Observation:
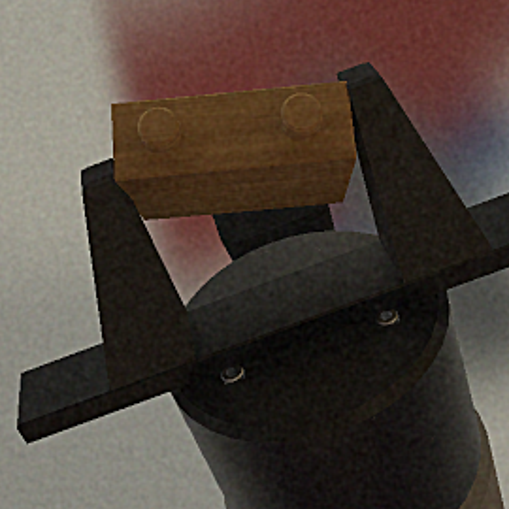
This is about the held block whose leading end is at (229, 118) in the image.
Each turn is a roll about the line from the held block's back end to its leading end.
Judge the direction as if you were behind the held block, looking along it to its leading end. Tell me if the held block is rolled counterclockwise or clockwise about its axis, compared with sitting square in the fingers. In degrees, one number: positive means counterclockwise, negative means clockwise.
15
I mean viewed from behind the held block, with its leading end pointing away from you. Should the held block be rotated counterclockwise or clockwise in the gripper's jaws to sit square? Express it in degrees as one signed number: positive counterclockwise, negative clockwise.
-15
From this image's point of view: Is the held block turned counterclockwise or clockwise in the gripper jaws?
Clockwise
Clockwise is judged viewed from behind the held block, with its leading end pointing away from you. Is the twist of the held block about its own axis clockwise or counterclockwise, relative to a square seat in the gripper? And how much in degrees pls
Counterclockwise, 15°
